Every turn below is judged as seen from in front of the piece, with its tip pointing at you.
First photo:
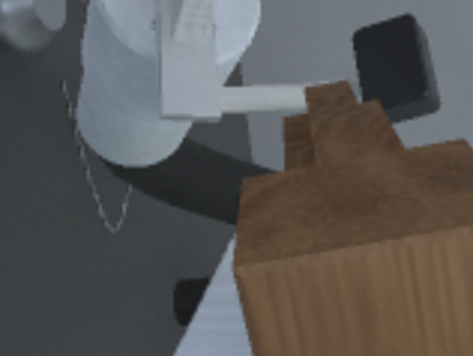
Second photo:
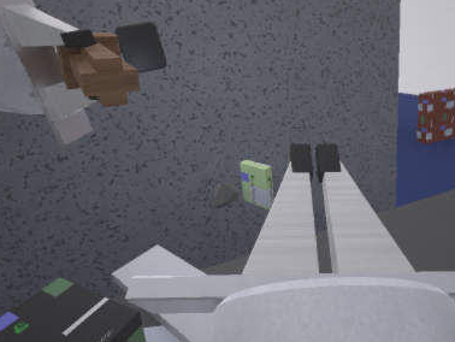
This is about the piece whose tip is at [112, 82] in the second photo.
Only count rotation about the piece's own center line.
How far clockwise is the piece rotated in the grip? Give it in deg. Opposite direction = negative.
10.5
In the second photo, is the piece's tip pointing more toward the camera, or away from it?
toward
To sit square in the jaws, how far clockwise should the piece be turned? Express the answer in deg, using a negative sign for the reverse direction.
-10.5
